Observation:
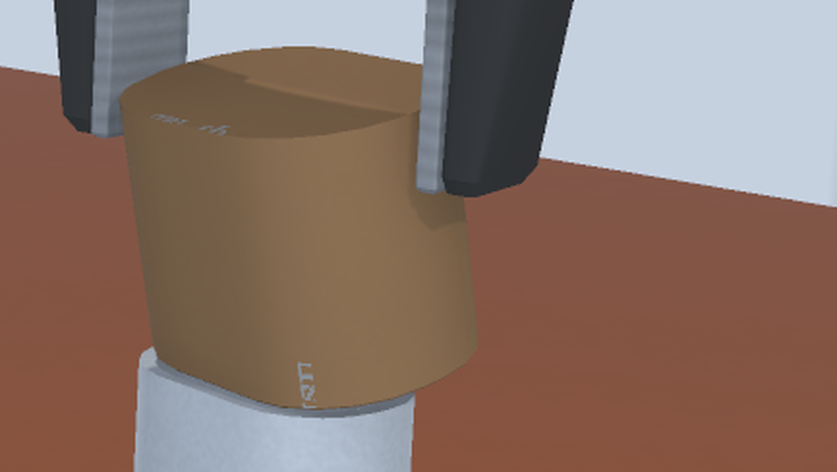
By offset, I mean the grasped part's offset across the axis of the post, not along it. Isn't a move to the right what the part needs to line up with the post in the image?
No
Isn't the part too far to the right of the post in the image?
Yes
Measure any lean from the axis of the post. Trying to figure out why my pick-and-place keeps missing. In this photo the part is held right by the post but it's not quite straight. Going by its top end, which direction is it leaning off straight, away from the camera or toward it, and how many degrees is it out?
Toward the camera, 7°
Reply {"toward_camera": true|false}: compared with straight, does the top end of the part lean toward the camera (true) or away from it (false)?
{"toward_camera": true}
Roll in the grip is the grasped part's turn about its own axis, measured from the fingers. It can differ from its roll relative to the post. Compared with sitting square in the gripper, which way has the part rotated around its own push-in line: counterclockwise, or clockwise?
It has rotated clockwise, by 17 degrees.
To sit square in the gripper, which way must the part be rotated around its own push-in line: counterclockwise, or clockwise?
It must be rotated counterclockwise, by 17 degrees.
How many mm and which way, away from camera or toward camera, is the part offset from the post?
2.2 mm away from the camera.
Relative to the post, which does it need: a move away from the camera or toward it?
toward
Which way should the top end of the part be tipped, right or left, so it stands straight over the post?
It should be tipped right.
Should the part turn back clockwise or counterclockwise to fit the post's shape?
counterclockwise
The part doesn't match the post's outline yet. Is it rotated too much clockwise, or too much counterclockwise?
It's rotated too much clockwise.
